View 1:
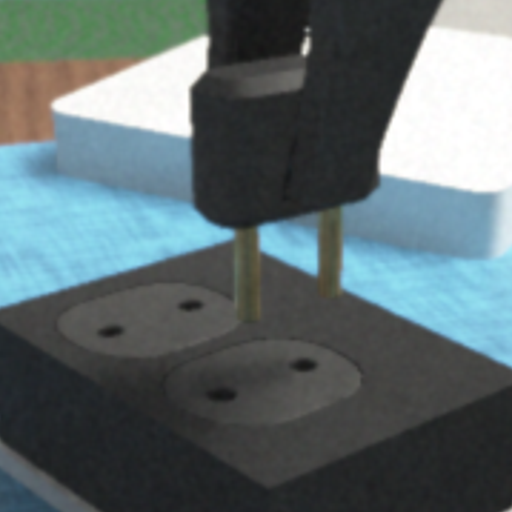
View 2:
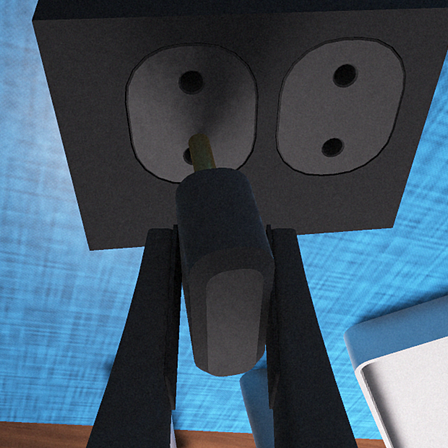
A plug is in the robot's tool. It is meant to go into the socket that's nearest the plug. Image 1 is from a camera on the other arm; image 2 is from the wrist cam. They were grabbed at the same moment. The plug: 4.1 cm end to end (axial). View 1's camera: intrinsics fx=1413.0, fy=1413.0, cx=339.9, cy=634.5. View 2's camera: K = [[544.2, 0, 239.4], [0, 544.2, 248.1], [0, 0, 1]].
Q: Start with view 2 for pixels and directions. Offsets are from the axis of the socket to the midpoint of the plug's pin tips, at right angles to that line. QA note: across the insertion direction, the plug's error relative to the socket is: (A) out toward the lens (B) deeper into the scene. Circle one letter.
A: B
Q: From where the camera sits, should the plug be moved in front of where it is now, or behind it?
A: in front
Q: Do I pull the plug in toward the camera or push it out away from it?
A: Pull it in toward the camera, 6 mm.
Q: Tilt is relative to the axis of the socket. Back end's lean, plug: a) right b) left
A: a
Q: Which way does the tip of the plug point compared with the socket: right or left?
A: Left
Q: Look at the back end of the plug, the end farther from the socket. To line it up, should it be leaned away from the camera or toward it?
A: Toward it
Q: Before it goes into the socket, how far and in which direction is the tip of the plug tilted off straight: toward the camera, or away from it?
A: 2° toward the camera
